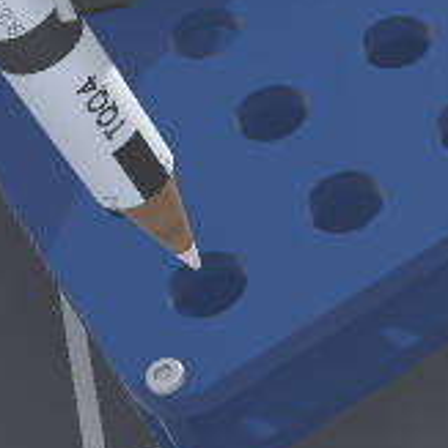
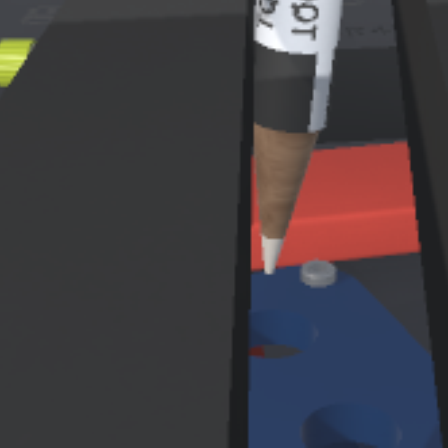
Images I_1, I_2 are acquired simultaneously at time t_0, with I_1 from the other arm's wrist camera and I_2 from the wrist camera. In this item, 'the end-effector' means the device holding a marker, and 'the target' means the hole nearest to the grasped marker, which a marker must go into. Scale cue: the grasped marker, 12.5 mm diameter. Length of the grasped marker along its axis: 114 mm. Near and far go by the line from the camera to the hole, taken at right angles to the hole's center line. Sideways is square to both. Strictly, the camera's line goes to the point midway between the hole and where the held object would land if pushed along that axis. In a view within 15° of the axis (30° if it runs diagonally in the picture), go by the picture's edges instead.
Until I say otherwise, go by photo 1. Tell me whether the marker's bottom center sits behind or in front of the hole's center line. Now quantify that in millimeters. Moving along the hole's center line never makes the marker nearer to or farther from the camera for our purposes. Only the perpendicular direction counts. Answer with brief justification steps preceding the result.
Photo 1: bottom at (196, 266), hole at (206, 284)
Photo 2: bottom at (269, 271), hole at (273, 333)
Let g be the gap along the axis, d the offset away from photo 1's camera, and s the offset to the right in photo 1
s ≈ -0.2 mm
In photo 1 it looks 3.3 mm out along the axis: 0.63 g + 0.78 d = 3.3
In photo 2 it looks 8.5 mm out along the axis: 0.86 g - 0.49 d - 0.13 s = 8.5
Solving: g = 8.4 mm, d = -2.6 mm
Answer: 2.6 mm in front

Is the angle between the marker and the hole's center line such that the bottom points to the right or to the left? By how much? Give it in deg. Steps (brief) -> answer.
Bottom at (196, 266)
50 mm back along its center line: (55, 64)
If it were straight, that would be at (97, 53)
The difference has a component of 42.7 px to the left
At about 7.75 px/mm, that's 42.7 / 7.75 = 5.5 mm
Its rear end leans asin(5.5 / 50) = 6° that way, so its bottom points to the right
Answer: 6° right
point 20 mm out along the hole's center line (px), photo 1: (172, 210)
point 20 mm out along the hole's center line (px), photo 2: (271, 206)
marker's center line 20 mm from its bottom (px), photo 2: (283, 145)
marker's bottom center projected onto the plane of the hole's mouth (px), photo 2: (269, 324)
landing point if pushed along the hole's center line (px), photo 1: (210, 296)

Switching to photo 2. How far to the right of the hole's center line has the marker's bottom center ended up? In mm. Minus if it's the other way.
-0.5
